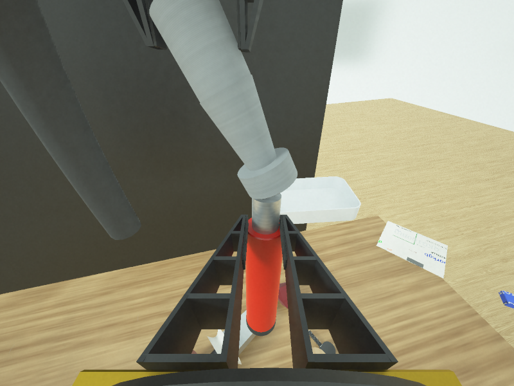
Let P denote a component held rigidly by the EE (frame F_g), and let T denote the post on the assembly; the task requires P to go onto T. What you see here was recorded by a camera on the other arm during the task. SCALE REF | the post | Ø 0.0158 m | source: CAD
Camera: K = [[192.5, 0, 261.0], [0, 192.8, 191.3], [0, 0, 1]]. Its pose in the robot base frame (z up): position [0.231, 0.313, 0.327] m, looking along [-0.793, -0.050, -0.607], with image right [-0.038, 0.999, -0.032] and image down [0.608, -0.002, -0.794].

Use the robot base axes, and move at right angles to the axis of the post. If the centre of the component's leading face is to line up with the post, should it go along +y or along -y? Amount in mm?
-y, 3 mm
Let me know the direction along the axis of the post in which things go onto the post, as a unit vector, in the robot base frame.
[0.17, -0.05, -0.98]
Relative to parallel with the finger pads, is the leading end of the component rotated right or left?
Right
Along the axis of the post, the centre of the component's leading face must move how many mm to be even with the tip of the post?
8 mm
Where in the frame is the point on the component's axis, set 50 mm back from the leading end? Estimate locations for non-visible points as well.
(220, 79)
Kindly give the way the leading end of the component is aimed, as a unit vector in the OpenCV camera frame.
[0.43, 0.78, 0.45]
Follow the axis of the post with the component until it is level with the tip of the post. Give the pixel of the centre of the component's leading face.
(271, 196)
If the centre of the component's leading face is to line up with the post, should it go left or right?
Left
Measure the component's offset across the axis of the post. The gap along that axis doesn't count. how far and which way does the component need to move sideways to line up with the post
3 mm left
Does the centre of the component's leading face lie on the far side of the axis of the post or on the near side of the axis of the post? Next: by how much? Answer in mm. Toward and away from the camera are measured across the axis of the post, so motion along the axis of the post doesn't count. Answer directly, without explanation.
Near side, 1 mm
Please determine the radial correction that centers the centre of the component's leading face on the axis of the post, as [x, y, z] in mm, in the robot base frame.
[-1.0, -2.6, 0.0]
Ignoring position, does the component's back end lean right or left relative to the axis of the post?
Left
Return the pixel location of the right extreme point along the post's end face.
(281, 196)
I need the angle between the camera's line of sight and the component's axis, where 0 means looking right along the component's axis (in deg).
64°
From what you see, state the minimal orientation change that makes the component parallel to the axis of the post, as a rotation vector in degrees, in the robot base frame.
[-27, -3, -4]
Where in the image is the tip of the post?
(266, 195)
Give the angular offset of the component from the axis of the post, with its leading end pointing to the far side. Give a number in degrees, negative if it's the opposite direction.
4
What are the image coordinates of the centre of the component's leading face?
(272, 182)
